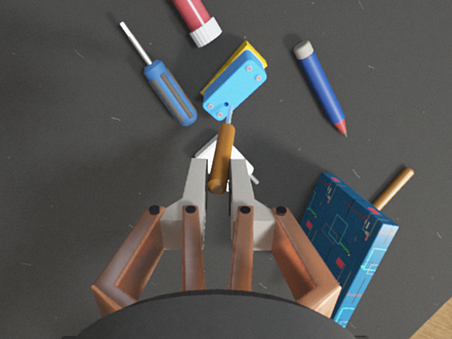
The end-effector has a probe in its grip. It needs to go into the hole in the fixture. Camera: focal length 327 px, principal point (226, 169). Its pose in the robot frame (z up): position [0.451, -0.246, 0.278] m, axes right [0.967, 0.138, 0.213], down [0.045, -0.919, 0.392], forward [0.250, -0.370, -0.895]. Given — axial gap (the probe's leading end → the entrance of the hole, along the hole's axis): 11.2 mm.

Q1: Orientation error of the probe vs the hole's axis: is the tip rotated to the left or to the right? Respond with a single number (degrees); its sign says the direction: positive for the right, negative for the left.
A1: 6

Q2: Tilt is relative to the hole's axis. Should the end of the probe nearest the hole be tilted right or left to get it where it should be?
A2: left

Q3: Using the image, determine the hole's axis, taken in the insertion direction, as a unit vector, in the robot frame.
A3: [0.17, 0.24, -0.96]

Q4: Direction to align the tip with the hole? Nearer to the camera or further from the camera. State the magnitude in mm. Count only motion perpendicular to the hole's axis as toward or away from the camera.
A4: 5 mm further

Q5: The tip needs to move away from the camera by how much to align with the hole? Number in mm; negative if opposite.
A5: 5

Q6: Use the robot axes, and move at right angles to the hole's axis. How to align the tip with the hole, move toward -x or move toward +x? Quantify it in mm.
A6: 3 mm -x

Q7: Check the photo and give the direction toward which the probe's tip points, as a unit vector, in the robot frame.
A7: [0.26, 0.27, -0.93]

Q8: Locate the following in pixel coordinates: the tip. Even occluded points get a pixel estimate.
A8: (231, 104)

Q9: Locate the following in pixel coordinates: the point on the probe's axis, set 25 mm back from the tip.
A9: (228, 120)

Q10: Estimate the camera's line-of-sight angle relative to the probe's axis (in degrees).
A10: 26

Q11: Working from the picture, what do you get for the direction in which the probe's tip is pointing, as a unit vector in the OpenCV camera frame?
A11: [0.09, -0.60, 0.79]

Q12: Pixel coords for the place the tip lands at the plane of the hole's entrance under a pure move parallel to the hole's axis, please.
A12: (230, 97)
